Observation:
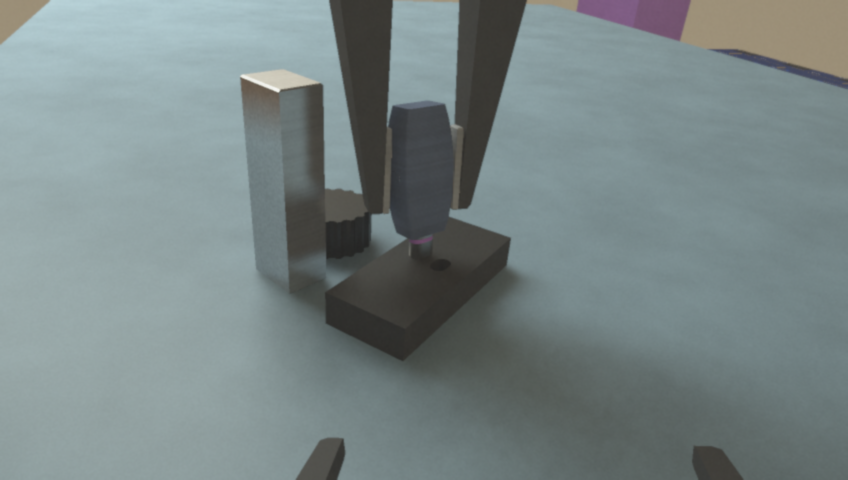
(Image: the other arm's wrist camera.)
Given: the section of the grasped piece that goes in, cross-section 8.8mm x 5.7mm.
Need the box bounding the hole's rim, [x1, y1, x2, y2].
[429, 258, 450, 271]
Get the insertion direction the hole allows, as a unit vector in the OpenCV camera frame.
[-0.07, 0.87, 0.49]
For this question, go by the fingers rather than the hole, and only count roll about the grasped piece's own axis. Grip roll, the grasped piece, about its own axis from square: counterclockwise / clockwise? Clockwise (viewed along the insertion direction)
Counterclockwise
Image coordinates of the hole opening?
[440, 264]
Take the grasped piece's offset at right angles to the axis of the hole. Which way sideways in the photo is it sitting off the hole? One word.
left
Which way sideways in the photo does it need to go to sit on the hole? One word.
right
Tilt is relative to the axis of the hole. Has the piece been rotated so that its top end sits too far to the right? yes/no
no
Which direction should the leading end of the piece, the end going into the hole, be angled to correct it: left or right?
left
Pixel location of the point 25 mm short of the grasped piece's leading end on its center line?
[420, 189]
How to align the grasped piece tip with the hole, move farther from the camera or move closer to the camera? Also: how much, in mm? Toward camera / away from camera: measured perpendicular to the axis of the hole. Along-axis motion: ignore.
5 mm closer
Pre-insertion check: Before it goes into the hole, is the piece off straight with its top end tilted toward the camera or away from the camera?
Its top end is tilted 6° away from the camera.
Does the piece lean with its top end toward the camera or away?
away
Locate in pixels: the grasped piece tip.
[421, 255]
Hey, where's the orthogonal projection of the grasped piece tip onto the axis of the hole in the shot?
[440, 263]
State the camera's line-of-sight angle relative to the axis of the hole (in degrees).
59
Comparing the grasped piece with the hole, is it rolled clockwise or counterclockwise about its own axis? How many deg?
20° clockwise
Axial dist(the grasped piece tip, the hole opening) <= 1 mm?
Yes
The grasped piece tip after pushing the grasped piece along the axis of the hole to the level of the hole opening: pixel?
[421, 256]
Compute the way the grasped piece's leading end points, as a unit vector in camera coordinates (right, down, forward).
[0.01, 0.92, 0.39]
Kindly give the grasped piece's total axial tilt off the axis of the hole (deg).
8
